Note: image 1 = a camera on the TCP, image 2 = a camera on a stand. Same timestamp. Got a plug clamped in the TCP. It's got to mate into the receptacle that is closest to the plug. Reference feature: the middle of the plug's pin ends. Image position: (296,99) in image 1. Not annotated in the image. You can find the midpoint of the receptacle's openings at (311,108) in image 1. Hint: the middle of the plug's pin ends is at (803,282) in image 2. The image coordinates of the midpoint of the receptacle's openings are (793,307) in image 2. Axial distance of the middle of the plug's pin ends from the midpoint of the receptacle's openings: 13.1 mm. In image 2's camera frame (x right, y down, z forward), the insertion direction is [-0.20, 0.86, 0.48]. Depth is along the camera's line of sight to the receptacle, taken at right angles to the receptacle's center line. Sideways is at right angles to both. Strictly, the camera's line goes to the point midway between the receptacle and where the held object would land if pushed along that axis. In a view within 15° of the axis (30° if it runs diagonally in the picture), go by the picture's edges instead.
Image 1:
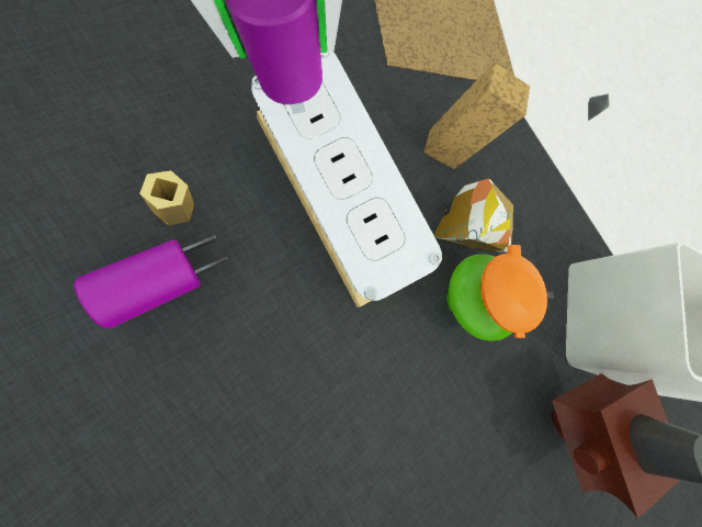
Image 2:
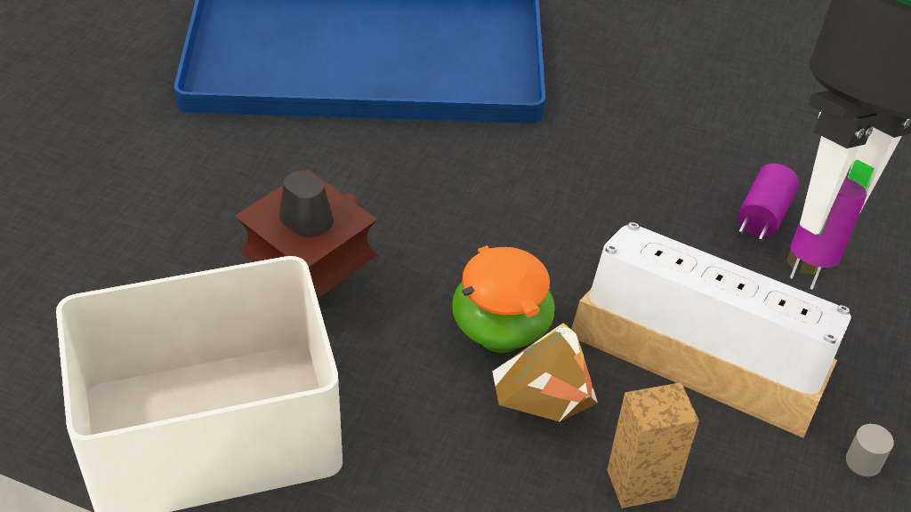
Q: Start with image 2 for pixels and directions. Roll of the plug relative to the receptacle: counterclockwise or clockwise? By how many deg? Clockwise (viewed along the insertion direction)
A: clockwise, 17 degrees
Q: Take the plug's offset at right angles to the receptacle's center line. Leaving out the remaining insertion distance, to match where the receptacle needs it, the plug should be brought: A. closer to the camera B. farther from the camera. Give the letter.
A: A
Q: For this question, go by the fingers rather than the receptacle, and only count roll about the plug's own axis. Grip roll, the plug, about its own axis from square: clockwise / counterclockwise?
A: counterclockwise
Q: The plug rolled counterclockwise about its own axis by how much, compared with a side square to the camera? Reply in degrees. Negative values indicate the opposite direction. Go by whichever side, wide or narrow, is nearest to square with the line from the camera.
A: -20
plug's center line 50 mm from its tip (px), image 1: (274,10)
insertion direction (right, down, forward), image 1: [-0.04, 0.05, 1.00]
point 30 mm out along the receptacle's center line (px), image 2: (811,260)
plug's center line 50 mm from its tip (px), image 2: (835,202)
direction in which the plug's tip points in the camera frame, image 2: [-0.20, 0.86, 0.48]
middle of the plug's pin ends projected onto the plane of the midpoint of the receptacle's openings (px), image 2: (795,302)
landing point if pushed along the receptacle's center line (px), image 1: (300,113)
